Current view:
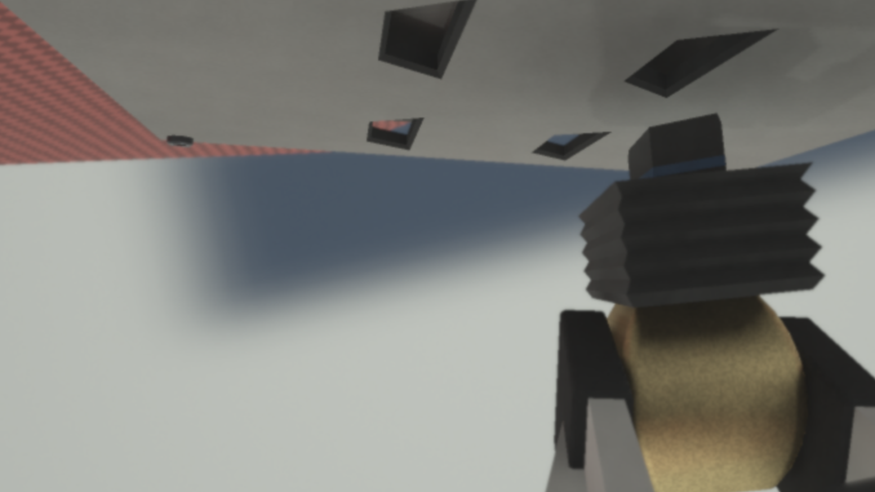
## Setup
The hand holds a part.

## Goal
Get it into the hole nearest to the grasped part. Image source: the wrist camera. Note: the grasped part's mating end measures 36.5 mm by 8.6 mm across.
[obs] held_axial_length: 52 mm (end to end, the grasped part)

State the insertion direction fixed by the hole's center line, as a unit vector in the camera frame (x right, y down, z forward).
[0.03, -1.00, 0.06]

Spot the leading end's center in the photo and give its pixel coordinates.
x=664, y=136

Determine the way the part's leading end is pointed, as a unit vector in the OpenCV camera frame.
[-0.10, -0.99, 0.03]

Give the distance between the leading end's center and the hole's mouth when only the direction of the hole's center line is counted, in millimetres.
11

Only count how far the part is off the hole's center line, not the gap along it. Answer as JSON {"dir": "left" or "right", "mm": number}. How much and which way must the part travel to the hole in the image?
{"dir": "right", "mm": 2}

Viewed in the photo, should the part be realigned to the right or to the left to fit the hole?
Right

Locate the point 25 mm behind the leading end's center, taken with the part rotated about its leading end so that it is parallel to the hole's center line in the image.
x=660, y=299

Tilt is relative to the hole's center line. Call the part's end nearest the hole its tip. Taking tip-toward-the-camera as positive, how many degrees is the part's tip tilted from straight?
3 degrees

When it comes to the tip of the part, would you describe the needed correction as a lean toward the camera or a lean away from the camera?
Away

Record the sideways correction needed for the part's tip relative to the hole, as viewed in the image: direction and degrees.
Right, 7°

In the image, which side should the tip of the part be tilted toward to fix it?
Right

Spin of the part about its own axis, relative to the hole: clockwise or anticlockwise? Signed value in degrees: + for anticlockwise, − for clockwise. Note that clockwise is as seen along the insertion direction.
+11

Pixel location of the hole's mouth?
x=681, y=65

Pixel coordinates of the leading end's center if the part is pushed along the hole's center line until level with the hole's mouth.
x=666, y=63
